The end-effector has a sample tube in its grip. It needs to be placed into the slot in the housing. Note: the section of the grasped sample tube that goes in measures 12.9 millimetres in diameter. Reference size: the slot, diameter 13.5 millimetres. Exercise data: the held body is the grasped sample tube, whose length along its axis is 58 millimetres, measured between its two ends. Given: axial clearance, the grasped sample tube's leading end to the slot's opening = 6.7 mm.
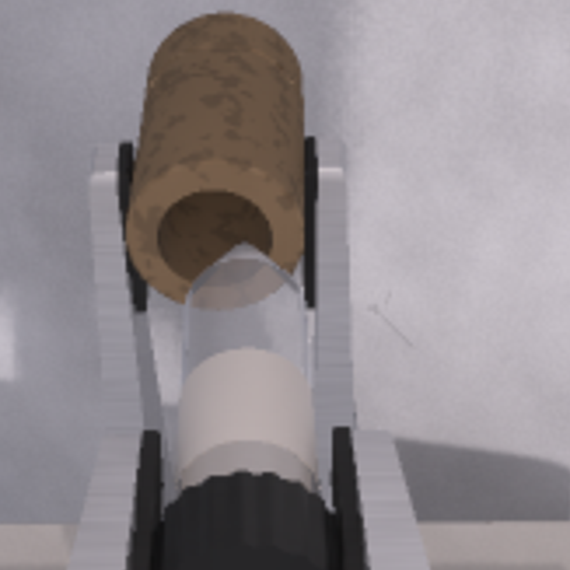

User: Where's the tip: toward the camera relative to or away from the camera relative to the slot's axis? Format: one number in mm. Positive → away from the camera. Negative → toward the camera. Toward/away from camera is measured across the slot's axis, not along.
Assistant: -3
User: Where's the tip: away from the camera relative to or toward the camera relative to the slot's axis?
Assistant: Toward
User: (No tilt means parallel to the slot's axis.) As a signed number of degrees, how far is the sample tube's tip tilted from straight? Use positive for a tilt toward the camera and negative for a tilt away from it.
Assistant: -5°
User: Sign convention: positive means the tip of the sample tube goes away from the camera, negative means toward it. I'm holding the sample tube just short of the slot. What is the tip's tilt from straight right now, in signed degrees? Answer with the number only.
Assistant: 5
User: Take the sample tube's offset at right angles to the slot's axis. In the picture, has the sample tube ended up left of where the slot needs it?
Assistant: No
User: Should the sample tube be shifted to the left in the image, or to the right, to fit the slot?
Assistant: It should be shifted to the left.
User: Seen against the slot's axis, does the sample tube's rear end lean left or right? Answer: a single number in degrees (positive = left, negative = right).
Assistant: -1
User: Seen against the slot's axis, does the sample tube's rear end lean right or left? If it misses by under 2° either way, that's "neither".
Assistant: neither
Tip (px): [244, 256]
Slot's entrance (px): [214, 240]
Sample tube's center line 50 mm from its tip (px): [247, 555]
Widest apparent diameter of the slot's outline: 116 px
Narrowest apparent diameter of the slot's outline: 97 px
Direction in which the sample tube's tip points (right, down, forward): [0.02, -0.66, 0.75]
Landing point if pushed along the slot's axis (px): [246, 222]
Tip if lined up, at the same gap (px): [212, 274]
